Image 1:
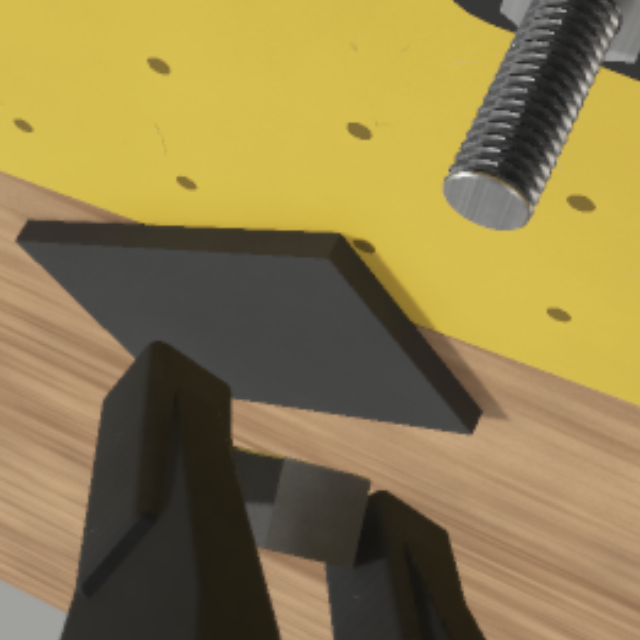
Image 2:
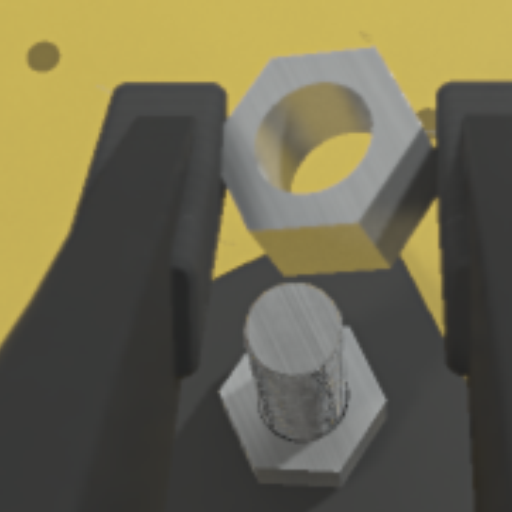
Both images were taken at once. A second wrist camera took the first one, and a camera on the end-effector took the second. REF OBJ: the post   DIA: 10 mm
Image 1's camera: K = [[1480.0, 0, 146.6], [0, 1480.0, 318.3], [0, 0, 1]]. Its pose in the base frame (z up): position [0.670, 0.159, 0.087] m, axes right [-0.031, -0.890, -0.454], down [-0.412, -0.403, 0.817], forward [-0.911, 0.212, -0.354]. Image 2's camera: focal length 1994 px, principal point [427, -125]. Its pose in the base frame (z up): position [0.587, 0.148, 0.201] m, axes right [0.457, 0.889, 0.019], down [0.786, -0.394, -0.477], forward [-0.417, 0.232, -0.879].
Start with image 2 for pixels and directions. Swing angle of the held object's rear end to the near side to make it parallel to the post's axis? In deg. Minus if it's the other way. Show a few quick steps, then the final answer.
Leading end at [347, 186]
10 mm back along its center line: [306, 128]
If it were straight, that would be at [345, 143]
The difference has a component of 22.3 px to the far side
At about 11.75 px/mm, that's 22.3 / 11.75 = 1.9 mm
Its rear end leans asin(1.9 / 10) = 11° that way, so its leading end points to the near side
Final answer: 11

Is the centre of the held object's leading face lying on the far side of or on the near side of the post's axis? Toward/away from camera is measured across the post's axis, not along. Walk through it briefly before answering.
Image 2: leading end at [347, 186], post at [293, 328]
Image 1: leading end at [288, 462], post at [484, 204]
Let g be the gap along the axis, d the offset away from image 2's camera, and s the offset to the right in image 2
s ≈ 6.1 mm
In image 2 it looks 10.8 mm out along the axis: 0.27 g + 0.96 d - 0.05 s = 10.8
In image 1 it looks 29.8 mm out along the axis: 0.86 g + 0.48 d - 0.15 s = 29.8
Solving: g = 34.7 mm, d = 1.8 mm
Final answer: far side

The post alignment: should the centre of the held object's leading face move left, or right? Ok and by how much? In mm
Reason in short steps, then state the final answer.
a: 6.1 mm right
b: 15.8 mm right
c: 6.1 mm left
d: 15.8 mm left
Leading end at [347, 186], post at [293, 328]
Gap along the axis ≈ 34.7 mm
Pushed straight on, it lands at [353, 304]
Its miss has a component of 62.0 px right
Scale that way ≈ 10.12 px/mm
Offset = 62.0 / 10.12 = 6.1 mm
Final answer: c
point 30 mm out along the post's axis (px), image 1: [368, 449]
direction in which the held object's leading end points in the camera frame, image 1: [0.23, -0.97, 0.12]
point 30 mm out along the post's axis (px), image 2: [278, 231]
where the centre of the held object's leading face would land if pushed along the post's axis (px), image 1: [428, 178]
